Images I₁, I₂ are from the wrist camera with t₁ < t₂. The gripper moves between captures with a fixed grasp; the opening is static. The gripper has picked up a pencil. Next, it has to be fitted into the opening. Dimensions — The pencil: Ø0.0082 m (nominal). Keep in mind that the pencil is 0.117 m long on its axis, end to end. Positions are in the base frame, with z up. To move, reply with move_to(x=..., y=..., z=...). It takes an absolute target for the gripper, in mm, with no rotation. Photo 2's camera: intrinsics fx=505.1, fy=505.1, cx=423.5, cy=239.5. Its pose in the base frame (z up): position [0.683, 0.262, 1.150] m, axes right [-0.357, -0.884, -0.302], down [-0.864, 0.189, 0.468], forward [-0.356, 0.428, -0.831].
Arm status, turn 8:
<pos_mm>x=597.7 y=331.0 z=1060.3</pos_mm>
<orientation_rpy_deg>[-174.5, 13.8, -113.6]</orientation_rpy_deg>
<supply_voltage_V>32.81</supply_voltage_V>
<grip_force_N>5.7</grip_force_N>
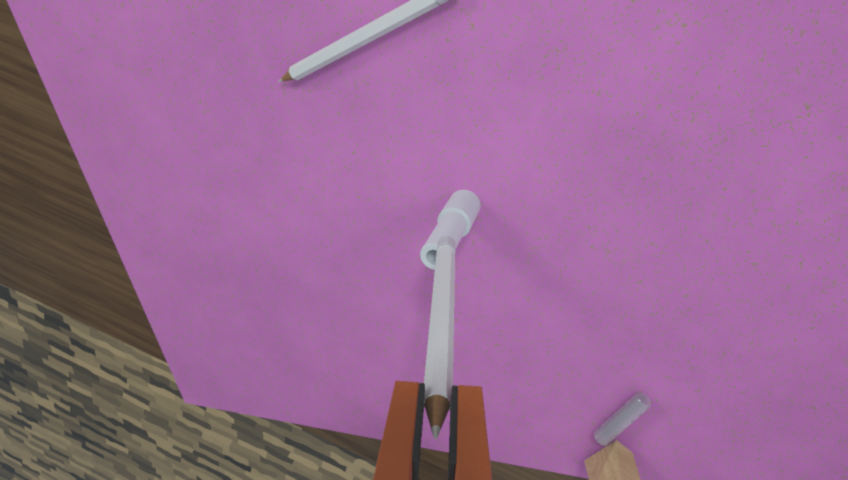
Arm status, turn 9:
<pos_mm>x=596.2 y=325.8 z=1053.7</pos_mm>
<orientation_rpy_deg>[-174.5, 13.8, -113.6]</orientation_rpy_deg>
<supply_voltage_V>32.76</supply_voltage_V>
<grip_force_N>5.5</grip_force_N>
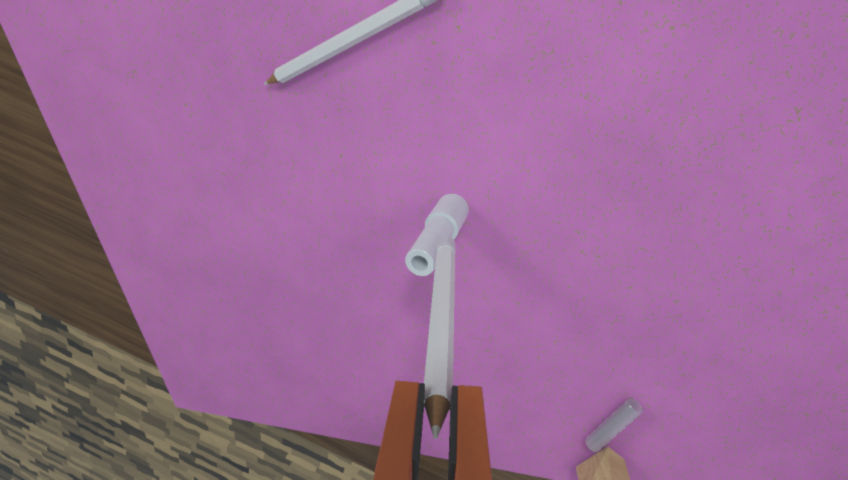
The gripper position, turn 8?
x=597.7 y=331.0 z=1060.3
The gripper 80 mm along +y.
move_to(x=596.2, y=405.8, z=1053.7)
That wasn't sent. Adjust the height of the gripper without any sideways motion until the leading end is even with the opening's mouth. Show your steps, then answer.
Now at x=596.2 y=325.8 z=1053.7
Move by x=0.0 y=0.0 z=-0.9
x: 596.2 + 0.0 = 596.2
y: 325.8 + 0.0 = 325.8
z: 1053.7 - 0.9 = 1052.8
Final answer: move_to(x=596.2, y=325.8, z=1052.8)
